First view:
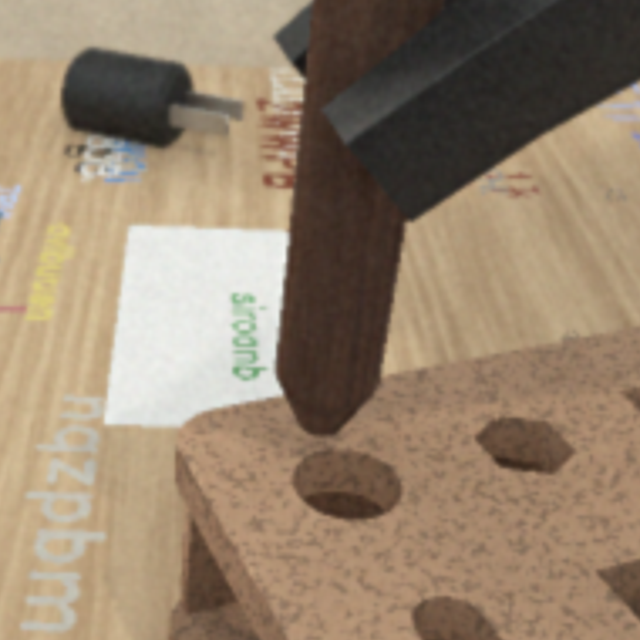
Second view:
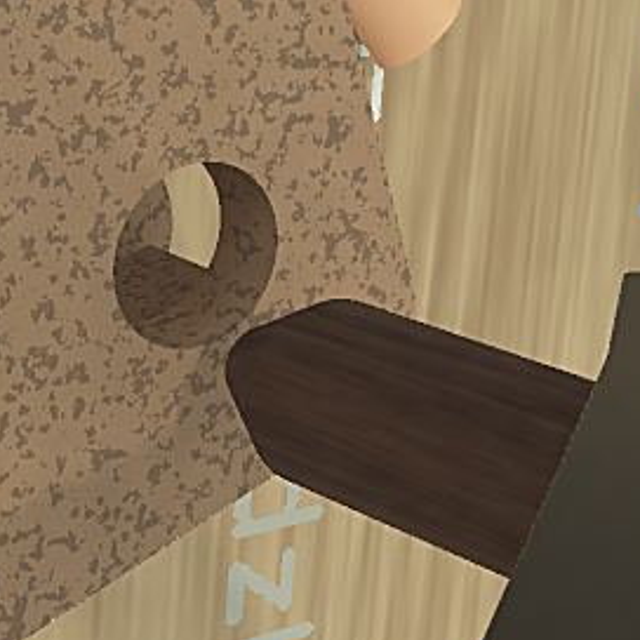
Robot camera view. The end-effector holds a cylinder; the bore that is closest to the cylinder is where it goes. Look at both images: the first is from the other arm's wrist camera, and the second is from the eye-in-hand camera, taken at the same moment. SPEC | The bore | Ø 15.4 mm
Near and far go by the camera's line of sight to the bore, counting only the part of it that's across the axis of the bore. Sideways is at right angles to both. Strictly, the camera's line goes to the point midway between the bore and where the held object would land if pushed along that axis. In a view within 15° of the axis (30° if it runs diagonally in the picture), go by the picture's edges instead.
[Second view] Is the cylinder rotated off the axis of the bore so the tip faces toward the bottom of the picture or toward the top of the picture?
Down
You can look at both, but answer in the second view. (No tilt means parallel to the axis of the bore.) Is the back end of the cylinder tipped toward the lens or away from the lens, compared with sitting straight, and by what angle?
Toward the lens, 1.6°
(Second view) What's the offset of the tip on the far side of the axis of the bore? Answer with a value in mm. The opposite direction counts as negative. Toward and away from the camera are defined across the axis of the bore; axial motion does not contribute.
+6.7
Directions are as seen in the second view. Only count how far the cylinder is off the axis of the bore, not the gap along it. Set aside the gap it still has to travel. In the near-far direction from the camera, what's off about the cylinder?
It's too far from the camera.
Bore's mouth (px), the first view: [346, 483]
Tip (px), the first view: [320, 422]
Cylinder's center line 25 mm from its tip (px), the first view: [340, 276]
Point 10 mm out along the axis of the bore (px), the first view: [354, 426]
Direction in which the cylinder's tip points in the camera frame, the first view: [-0.04, 0.83, 0.55]
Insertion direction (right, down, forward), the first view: [-0.03, 0.85, 0.52]
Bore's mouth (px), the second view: [198, 256]
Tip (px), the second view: [258, 364]
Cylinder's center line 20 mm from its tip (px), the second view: [421, 428]
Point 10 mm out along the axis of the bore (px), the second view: [276, 287]
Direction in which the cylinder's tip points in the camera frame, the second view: [-0.76, -0.19, 0.63]
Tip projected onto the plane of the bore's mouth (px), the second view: [227, 350]
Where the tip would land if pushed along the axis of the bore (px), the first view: [317, 445]
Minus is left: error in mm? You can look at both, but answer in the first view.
-4.7 mm
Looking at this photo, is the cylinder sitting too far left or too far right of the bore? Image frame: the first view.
It's sitting too far left.
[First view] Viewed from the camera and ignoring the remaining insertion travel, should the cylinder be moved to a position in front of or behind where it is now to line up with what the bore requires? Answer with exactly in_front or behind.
in_front
